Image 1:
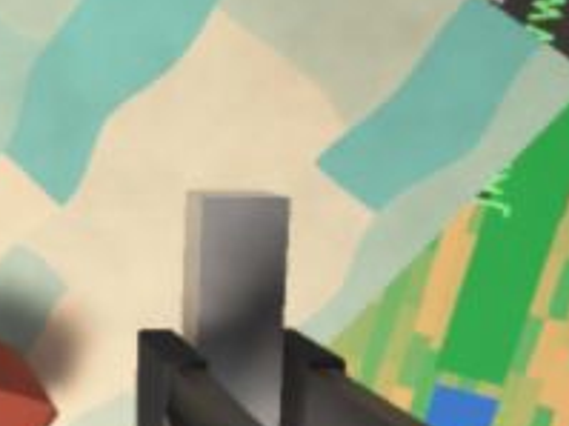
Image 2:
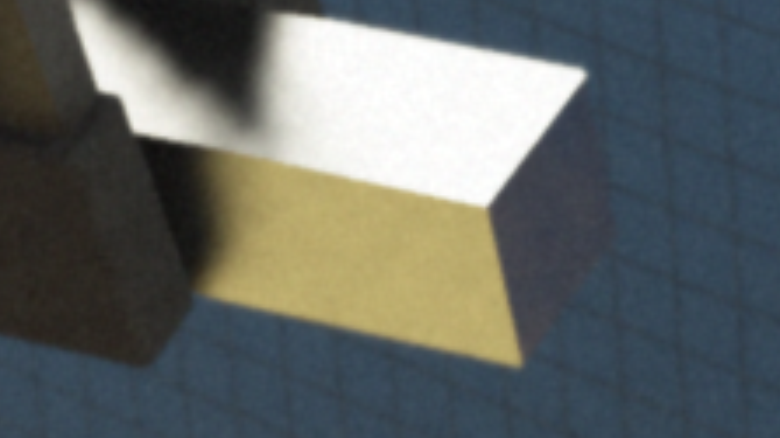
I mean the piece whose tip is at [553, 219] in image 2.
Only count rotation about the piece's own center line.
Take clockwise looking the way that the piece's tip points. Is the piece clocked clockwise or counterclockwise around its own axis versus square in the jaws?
counterclockwise
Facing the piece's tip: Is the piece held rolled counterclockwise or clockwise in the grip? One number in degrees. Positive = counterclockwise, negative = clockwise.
-5
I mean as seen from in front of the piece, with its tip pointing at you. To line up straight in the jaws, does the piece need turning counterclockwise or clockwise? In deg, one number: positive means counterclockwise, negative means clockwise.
+5
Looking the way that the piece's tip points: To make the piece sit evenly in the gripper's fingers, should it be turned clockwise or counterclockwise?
clockwise
